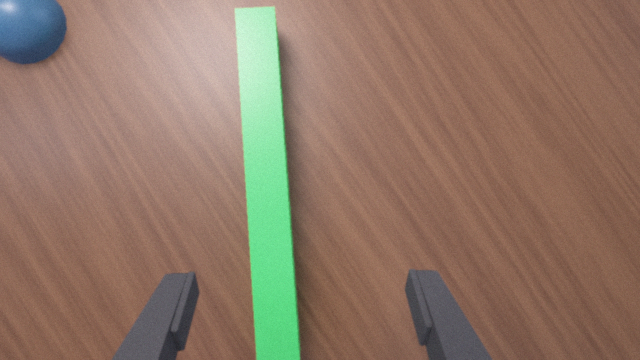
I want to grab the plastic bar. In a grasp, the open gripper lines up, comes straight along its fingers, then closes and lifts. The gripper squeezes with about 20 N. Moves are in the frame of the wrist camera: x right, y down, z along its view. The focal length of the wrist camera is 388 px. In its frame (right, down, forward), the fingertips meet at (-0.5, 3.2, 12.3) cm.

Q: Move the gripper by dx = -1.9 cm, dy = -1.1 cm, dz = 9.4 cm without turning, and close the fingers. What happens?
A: It's held firmly, and lifts cleanly.

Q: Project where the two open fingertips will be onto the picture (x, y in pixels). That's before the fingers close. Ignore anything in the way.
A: (217, 216) and (336, 216)

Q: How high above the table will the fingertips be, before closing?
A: 1.0 cm
